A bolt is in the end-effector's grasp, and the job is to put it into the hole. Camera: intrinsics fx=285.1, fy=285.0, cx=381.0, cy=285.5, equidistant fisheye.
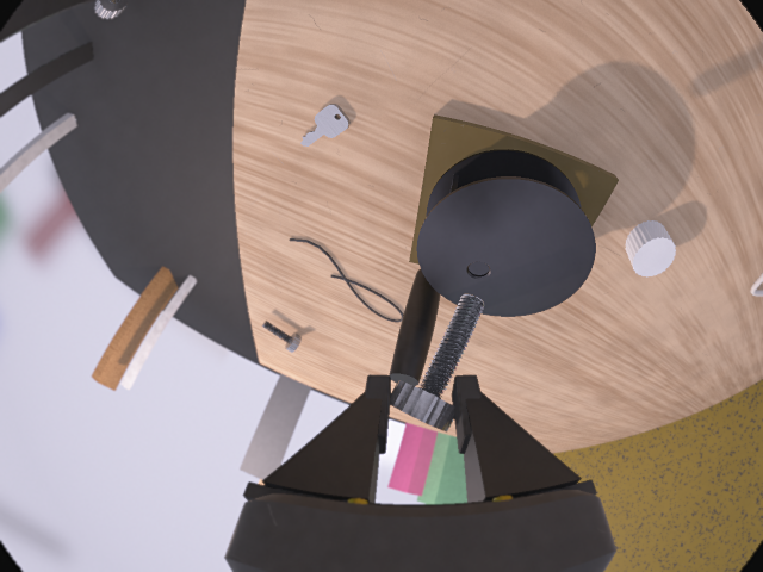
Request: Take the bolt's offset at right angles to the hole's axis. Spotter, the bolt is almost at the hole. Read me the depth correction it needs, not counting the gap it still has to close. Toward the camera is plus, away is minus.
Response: -14.6 mm
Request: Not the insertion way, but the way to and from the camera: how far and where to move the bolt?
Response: 14.6 mm farther from the camera
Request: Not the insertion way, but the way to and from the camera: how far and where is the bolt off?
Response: 14.6 mm too close to the camera
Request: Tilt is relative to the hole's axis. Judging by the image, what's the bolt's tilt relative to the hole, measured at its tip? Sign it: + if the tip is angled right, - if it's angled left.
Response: 16°
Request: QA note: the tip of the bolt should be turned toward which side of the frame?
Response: Left
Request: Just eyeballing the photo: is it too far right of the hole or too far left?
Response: It's too far left.
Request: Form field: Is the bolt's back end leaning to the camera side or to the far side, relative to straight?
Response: The back end leans 14° to the far side.
